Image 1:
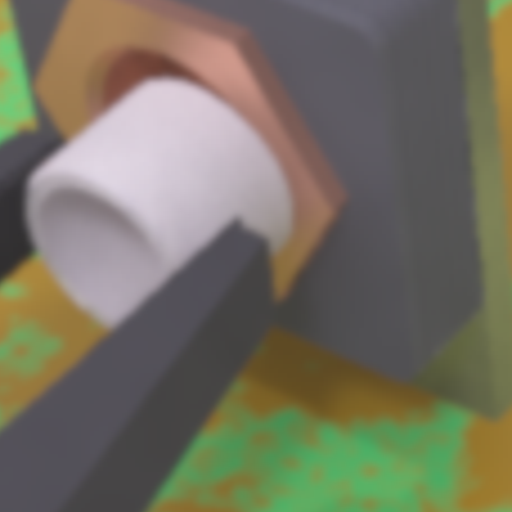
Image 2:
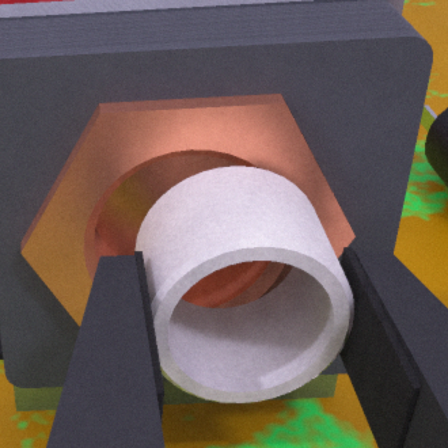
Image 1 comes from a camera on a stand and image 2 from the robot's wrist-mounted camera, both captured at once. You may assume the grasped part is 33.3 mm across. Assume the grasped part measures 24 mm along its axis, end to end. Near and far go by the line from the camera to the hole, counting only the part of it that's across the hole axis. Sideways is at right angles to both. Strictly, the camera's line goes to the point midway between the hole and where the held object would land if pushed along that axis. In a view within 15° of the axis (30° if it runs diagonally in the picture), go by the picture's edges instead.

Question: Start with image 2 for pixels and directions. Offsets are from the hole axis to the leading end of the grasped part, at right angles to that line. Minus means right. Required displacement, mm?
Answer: 6.6 mm
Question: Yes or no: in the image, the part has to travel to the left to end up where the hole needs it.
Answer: Yes
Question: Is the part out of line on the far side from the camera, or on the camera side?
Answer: On the far side from the camera, 2.3 mm.
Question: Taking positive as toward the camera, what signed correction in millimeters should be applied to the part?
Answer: +2.3 mm
